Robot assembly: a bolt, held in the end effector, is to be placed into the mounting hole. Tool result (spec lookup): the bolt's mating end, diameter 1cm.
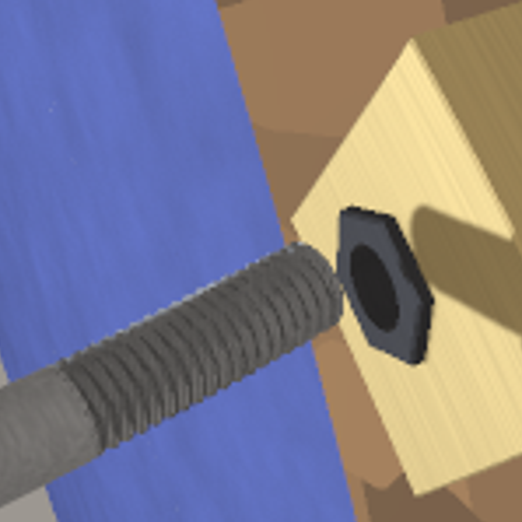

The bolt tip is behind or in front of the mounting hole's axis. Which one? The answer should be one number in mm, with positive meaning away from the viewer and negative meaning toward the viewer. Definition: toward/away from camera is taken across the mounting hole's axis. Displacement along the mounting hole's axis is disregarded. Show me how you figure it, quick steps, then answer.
Tip at (313, 283), mounting hole at (373, 288)
Gap along the axis ≈ 10.6 mm
Pushed straight in, it lands at (400, 249)
Its miss has a component of 38.8 px toward the viewer
Scale that way ≈ 3.86 px/mm
Offset = 38.8 / 3.86 = 10.1 mm
Answer: -10.1

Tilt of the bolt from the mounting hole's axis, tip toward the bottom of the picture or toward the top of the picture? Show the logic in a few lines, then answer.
Tip at (313, 283)
30 mm back along its center line: (64, 415)
If it were straight, that would be at (37, 383)
The difference has a component of 38.5 px toward the bottom of the picture
At about 10.61 px/mm, that's 38.5 / 10.61 = 3.6 mm
Its rear end leans asin(3.6 / 30) = 7° that way, so its tip points toward the top of the picture
Answer: up

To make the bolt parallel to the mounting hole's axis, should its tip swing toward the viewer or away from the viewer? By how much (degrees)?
toward, 11 degrees

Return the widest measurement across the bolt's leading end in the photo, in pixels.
93 px

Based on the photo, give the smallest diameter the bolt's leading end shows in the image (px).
49 px

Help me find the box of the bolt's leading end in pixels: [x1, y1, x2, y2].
[283, 240, 345, 325]

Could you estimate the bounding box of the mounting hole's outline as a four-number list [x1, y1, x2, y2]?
[349, 243, 398, 332]

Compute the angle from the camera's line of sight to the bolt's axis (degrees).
58 degrees

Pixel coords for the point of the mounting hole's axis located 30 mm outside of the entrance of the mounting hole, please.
(130, 380)

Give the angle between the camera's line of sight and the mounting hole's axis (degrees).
66 degrees

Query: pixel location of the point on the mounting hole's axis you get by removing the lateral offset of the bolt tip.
(292, 320)
